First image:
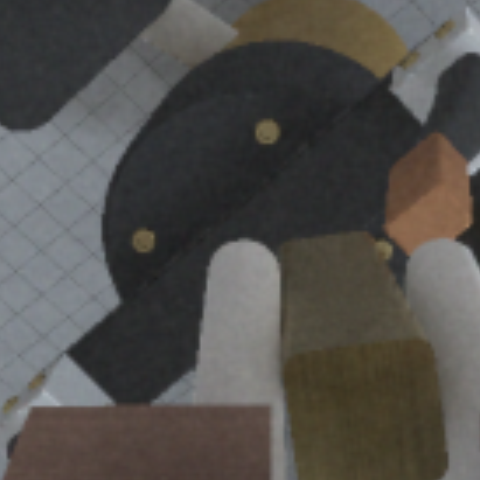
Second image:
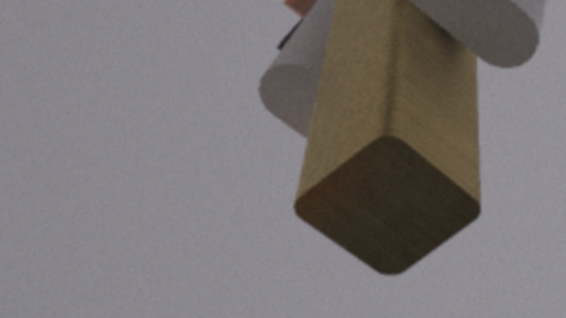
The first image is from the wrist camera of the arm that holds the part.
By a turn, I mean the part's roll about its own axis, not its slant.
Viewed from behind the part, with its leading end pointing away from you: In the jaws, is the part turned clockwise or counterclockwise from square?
counterclockwise

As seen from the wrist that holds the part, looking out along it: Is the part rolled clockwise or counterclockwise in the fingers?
counterclockwise
